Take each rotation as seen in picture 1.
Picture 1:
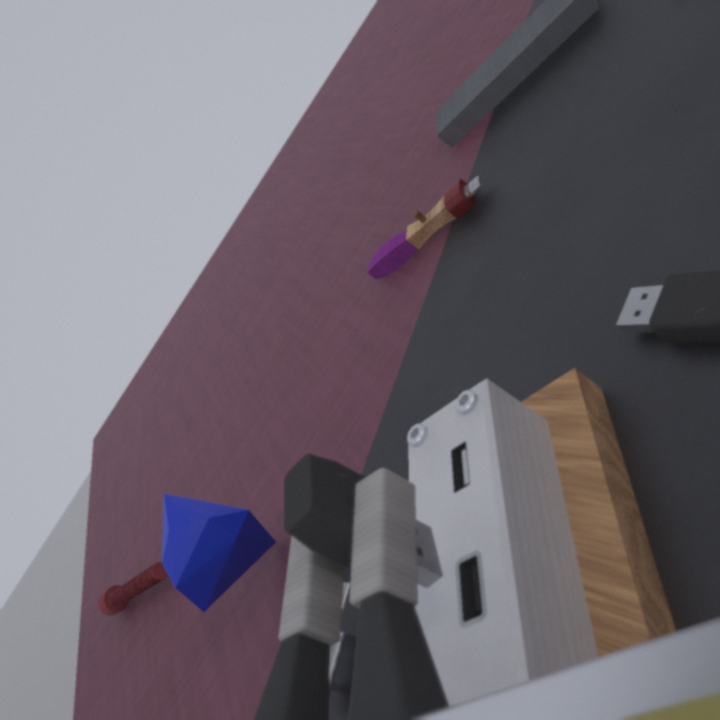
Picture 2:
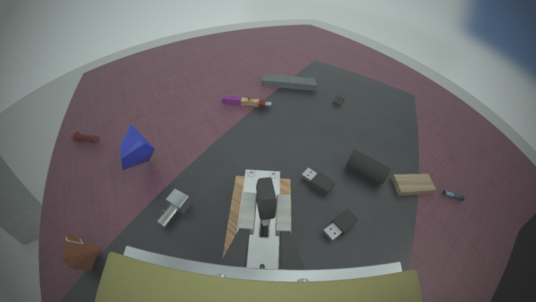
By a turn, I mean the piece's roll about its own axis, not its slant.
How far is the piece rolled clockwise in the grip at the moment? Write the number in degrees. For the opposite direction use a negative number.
-12

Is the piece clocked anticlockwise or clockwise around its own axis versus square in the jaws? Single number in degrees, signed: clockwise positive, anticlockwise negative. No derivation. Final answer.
-12
